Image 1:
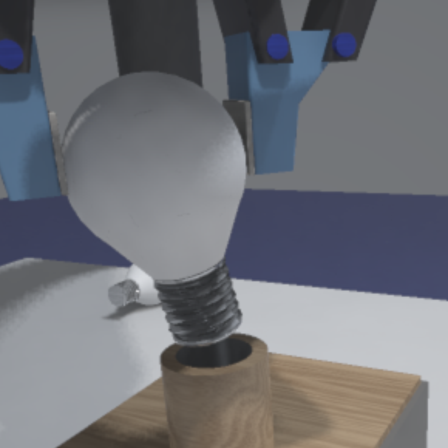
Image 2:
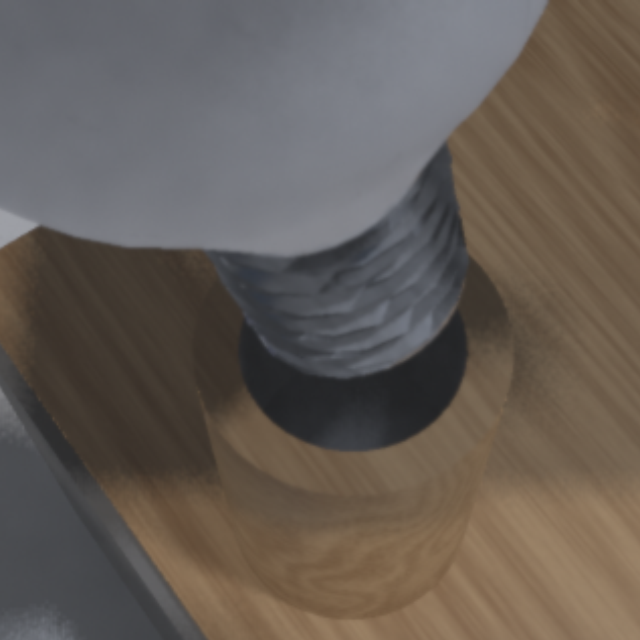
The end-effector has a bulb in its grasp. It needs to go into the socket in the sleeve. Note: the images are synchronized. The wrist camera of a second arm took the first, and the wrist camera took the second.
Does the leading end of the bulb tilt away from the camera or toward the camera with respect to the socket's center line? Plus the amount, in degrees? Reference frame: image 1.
away, 7°

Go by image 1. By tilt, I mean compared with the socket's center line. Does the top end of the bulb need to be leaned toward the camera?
No

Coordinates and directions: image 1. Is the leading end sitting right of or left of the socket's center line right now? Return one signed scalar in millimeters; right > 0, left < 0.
-0.9

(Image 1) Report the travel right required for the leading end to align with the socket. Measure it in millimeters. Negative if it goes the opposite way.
0.9

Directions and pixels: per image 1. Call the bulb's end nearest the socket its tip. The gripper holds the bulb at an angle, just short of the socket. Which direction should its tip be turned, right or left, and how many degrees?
Left, 11 degrees

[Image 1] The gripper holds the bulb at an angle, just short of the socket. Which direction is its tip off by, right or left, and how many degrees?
Right, 11 degrees

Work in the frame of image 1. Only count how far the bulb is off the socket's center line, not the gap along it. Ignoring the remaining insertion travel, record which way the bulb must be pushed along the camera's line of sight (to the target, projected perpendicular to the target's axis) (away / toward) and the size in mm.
Toward, 2.8 mm

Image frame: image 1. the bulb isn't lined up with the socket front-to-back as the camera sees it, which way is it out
back, away from the camera
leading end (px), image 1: [208, 328]
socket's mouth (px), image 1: [214, 352]
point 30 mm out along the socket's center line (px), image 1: [202, 221]
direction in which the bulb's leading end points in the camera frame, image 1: [0.22, 0.87, 0.45]
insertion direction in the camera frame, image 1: [0.05, 0.94, 0.32]
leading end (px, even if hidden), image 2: [355, 276]
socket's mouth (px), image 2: [353, 346]
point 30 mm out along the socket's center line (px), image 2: [359, 35]
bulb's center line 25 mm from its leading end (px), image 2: [254, 20]
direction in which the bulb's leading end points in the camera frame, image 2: [0.23, 0.25, 0.94]
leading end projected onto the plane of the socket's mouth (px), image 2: [354, 312]
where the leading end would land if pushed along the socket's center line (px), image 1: [209, 347]

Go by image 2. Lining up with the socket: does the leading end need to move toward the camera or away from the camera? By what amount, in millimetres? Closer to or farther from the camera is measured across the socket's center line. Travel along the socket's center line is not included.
toward, 3.0 mm

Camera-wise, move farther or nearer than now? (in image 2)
Nearer

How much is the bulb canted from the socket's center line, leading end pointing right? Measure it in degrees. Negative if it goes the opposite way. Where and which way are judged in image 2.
13
